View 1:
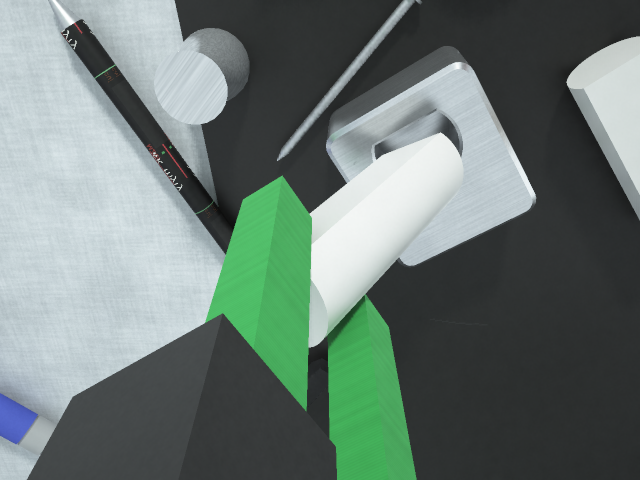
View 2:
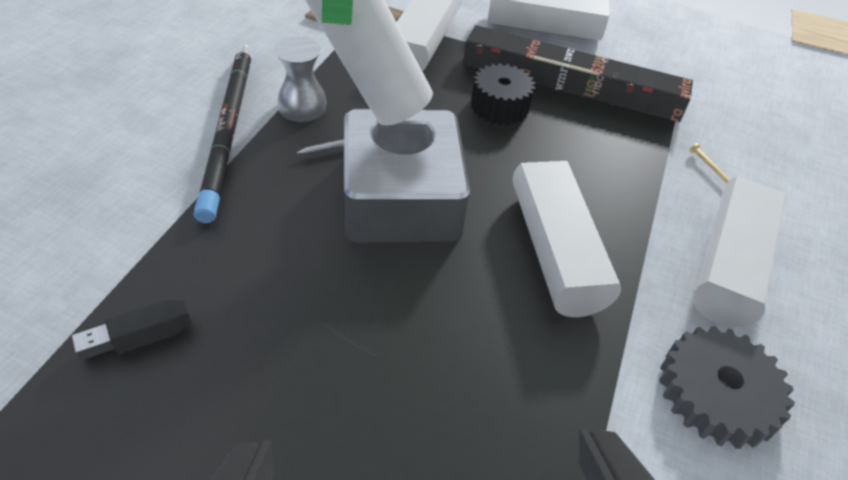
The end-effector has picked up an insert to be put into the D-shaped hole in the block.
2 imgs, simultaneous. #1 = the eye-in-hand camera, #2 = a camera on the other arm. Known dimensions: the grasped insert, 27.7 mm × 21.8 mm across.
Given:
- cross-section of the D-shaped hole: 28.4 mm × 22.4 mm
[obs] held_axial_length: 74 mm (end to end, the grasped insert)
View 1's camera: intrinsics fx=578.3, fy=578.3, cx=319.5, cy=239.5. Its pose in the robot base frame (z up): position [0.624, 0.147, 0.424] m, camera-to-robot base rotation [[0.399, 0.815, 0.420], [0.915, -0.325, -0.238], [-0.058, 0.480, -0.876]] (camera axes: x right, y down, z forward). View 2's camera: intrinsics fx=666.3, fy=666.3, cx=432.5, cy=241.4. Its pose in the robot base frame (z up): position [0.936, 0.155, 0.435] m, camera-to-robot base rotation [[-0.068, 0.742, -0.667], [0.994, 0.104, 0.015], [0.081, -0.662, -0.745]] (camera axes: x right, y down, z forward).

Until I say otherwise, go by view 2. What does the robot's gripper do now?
Swing the insert's rear end 30.3° right and 9.0° closer to the camera, pivoting on its tip. Then push it straight in.
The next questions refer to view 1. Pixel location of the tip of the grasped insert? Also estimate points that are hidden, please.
[421, 166]
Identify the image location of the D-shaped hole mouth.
[416, 149]
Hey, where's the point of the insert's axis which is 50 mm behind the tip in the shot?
[334, 246]
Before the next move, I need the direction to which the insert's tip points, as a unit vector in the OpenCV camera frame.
[0.56, -0.49, 0.67]
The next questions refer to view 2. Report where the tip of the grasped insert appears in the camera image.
[404, 105]
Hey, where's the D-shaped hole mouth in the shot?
[402, 133]
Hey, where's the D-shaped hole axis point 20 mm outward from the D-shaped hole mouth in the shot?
[405, 97]
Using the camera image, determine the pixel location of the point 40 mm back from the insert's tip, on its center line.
[360, 26]
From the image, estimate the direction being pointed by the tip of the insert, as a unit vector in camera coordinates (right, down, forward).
[0.43, 0.70, 0.57]
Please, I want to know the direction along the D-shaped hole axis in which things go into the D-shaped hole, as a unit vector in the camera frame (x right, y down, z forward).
[-0.08, 0.66, 0.74]
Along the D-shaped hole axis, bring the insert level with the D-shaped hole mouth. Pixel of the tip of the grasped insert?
[402, 133]
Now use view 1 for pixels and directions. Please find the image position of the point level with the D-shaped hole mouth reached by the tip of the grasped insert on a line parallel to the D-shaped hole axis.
[416, 149]
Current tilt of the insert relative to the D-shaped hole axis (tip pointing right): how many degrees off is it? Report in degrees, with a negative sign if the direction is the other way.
31.3
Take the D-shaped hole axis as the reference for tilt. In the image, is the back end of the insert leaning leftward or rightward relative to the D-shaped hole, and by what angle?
Leftward, 31.3°
